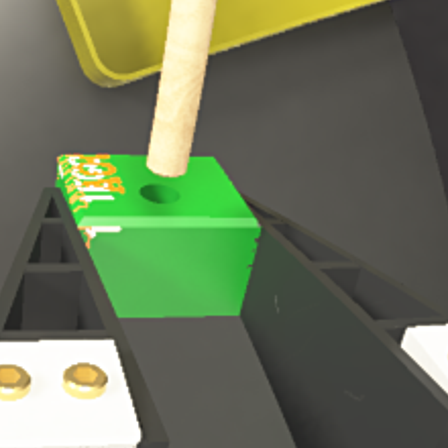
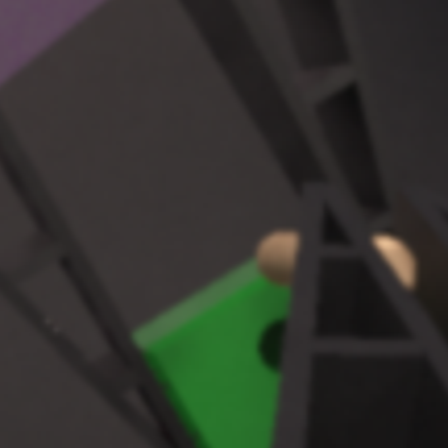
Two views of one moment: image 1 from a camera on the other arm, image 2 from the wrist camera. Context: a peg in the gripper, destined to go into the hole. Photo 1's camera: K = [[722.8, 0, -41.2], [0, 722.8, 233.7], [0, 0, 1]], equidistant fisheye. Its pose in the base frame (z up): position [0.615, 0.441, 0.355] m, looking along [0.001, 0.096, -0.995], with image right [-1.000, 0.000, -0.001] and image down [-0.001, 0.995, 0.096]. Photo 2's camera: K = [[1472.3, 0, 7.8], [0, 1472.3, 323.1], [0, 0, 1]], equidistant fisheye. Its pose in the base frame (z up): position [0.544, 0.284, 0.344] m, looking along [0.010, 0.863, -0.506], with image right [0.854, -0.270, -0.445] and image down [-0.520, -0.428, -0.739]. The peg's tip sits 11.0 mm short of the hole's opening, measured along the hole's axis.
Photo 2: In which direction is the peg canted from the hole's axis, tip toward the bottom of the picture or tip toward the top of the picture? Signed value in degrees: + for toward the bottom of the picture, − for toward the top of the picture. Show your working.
Tip at (280, 259)
10 mm back along its center line: (296, 261)
If it were straight, that would be at (299, 260)
The difference has a component of 0.7 px toward the bottom of the picture
At about 8.07 px/mm, that's 0.7 / 8.07 = 0.1 mm
Its back end leans asin(0.1 / 10) = 1° that way, so its tip points toward the top of the picture
Answer: -1
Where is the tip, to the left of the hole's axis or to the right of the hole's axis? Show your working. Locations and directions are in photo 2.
Tip at (280, 259), hole at (285, 346)
Gap along the axis ≈ 11.0 mm
Pushed straight in, it lands at (262, 257)
Its miss has a component of 23.7 px to the left
Scale that way ≈ 7.01 px/mm
Offset = 23.7 / 7.01 = 3.4 mm
Answer: Left
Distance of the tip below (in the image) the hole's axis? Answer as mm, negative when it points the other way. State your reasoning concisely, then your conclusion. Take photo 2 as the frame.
Tip at (280, 259), hole at (285, 346)
Gap along the axis ≈ 11.0 mm
Pushed straight in, it lands at (262, 257)
Its miss has a component of 88.3 px toward the top of the picture
Scale that way ≈ 7.23 px/mm
Offset = 88.3 / 7.23 = 12.2 mm
Answer: -12.2
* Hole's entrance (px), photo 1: (159, 193)
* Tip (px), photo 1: (165, 170)
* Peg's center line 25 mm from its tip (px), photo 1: (190, 24)
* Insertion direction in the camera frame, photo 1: [0.00, 0.85, 0.52]
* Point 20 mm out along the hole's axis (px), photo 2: (322, 358)
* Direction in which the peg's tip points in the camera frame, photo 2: [-0.01, -0.07, 1.00]
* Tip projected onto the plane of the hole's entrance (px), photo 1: (157, 227)
